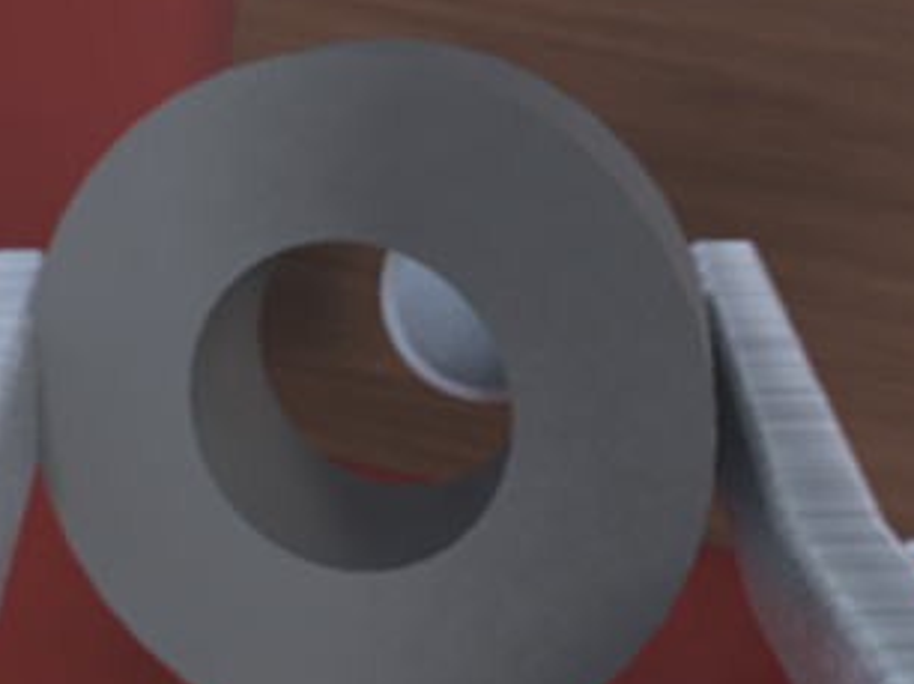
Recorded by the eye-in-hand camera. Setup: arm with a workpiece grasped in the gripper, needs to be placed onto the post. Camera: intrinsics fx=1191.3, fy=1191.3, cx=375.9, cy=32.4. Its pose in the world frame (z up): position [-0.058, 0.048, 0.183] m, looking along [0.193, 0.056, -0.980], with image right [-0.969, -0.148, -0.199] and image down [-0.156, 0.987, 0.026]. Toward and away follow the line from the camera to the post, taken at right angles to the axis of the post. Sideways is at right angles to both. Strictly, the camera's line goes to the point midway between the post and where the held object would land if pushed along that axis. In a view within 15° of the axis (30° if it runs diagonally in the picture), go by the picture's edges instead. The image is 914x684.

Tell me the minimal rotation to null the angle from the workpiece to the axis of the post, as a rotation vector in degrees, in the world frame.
[2, -3, 0]
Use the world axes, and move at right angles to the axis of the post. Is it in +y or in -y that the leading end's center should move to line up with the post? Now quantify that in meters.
-y, 0.002 m
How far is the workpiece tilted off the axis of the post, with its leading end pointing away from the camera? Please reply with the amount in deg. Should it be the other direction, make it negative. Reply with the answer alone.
-3
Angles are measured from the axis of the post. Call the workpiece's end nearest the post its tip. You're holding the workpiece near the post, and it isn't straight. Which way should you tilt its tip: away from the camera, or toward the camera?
away
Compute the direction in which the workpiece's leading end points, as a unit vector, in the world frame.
[-0.05, -0.04, -1.00]
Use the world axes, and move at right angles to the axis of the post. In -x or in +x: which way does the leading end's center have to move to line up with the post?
-x
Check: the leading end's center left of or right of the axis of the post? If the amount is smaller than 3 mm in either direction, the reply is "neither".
left
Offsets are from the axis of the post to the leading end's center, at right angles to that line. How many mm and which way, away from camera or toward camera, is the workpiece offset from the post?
4 mm away from the camera.
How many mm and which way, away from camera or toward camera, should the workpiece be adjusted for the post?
4 mm toward the camera.
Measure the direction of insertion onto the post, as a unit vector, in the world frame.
[0.00, 0.00, -1.00]
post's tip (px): x=484, y=300
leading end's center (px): x=394, y=344
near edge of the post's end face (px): x=527, y=223
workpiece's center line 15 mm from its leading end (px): x=352, y=397
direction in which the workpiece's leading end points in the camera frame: [0.26, -0.06, 0.97]
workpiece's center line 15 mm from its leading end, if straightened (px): x=362, y=393
